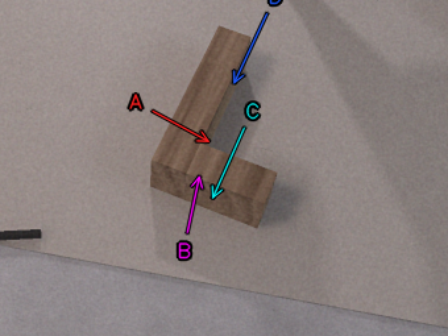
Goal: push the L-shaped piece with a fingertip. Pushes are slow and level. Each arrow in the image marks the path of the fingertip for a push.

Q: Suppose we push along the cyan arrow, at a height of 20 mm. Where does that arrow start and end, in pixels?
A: From [244, 127] to [212, 197]

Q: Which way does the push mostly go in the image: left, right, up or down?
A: down

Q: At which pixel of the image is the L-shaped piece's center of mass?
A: [209, 132]

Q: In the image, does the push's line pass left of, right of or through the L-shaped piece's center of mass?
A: Right of it

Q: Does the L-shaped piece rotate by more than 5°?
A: Yes
